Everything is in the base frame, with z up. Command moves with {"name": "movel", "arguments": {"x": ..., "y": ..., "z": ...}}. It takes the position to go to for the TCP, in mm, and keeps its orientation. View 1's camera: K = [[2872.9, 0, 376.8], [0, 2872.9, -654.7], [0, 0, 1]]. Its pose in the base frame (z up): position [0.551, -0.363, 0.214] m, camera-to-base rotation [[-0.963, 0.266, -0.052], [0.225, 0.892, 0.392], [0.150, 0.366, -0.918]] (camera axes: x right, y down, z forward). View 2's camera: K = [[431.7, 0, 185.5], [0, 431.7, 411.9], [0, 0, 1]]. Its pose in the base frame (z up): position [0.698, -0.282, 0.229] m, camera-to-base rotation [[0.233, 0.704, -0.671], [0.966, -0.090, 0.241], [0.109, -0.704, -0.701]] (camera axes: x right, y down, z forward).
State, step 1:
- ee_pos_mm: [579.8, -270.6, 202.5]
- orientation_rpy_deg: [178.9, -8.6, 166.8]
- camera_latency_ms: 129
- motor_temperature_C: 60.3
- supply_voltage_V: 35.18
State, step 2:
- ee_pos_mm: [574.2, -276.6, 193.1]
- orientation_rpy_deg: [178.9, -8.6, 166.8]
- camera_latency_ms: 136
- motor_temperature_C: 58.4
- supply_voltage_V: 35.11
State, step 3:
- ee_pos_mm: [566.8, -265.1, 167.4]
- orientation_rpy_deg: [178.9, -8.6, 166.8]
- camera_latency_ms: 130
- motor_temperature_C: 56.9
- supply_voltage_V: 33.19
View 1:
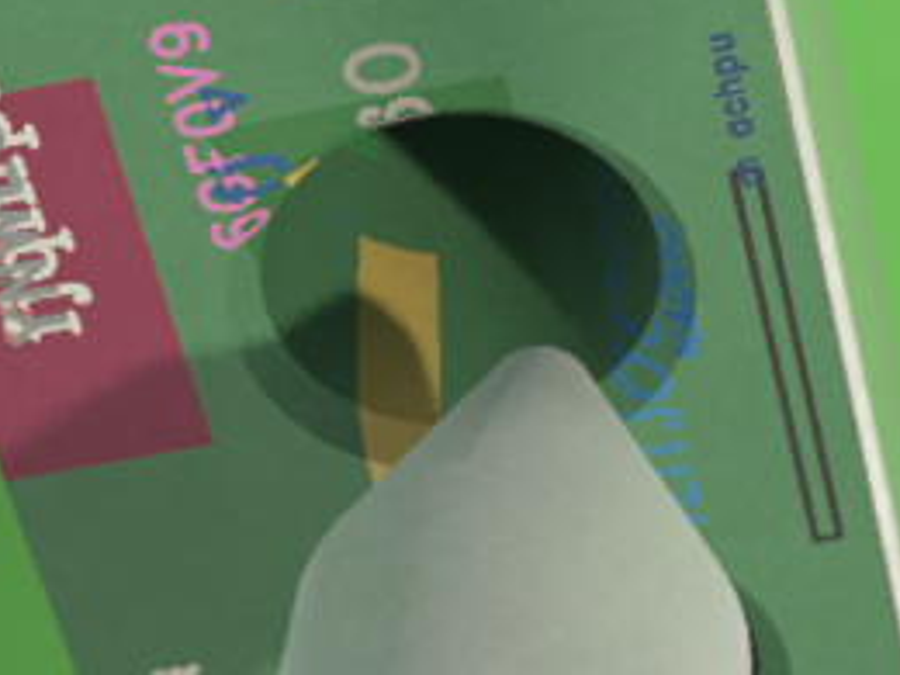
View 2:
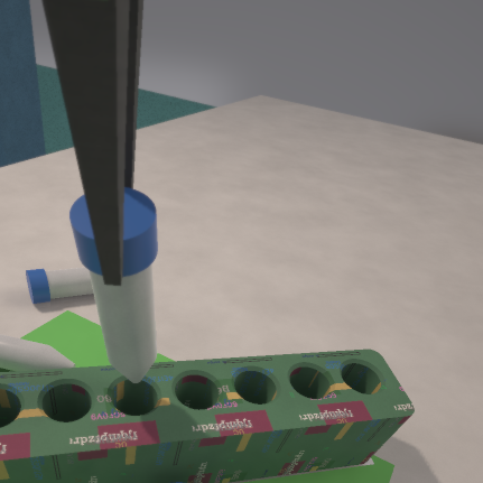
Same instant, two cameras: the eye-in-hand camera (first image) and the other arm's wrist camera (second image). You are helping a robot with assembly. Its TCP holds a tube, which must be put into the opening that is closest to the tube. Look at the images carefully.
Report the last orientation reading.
[178.9, -8.6, 166.8]

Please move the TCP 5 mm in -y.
{"name": "movel", "arguments": {"x": 566.8, "y": -270.1, "z": 167.4}}

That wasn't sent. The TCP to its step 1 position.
{"name": "movel", "arguments": {"x": 579.8, "y": -270.6, "z": 202.5}}

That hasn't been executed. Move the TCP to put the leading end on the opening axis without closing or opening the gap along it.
{"name": "movel", "arguments": {"x": 570.6, "y": -265.9, "z": 166.8}}
